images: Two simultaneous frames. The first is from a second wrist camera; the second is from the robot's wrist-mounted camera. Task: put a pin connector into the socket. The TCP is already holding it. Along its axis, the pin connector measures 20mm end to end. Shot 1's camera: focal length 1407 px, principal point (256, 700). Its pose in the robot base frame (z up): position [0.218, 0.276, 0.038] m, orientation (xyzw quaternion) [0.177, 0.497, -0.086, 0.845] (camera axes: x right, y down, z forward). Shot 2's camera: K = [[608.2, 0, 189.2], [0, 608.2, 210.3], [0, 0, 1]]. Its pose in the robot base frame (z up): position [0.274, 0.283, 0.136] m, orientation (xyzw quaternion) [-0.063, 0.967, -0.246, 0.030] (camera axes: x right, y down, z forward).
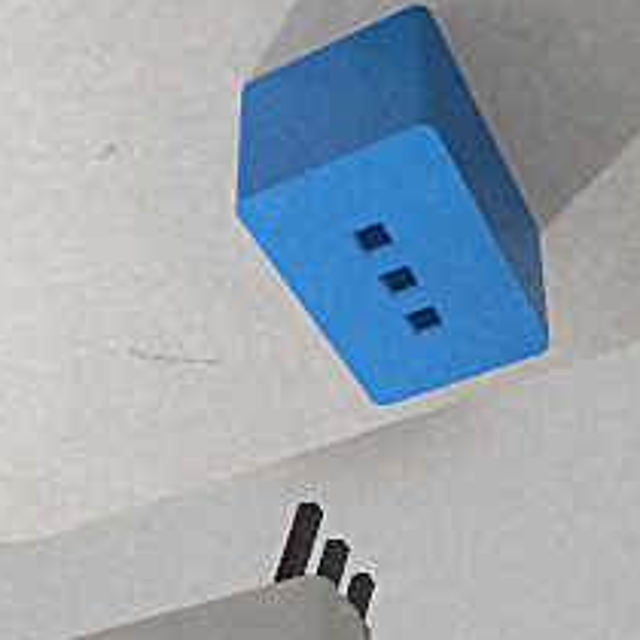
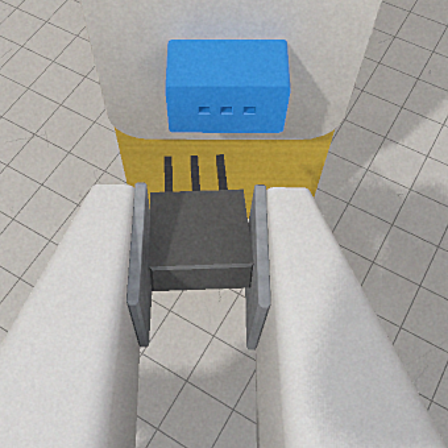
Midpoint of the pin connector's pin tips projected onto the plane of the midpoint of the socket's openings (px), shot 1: (338, 367)
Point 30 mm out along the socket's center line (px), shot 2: (228, 293)
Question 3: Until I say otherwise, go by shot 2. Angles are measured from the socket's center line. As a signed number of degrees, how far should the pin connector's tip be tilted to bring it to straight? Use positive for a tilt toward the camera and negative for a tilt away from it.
+15°
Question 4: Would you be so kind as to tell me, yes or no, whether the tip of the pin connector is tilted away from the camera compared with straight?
Yes
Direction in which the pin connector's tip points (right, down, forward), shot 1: [0.28, -0.87, 0.40]
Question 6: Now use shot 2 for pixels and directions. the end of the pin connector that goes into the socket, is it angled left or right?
left
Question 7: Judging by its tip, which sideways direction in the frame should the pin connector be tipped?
Right
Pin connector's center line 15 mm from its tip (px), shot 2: (199, 242)
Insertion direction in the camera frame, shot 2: [0.02, -0.88, 0.48]
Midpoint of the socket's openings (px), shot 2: (226, 110)
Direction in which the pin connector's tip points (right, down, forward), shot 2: [-0.04, -0.73, 0.69]
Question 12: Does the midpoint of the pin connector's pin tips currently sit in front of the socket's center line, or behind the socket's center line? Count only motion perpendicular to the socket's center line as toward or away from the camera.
In front
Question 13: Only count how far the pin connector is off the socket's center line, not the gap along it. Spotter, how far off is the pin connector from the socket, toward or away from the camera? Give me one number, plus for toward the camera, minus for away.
+6.3 mm
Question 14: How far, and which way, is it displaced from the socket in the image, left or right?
4.7 mm left
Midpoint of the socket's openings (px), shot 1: (400, 281)
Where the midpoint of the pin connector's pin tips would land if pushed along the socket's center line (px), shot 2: (195, 83)
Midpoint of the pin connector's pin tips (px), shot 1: (338, 544)
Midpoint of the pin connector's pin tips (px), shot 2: (193, 158)
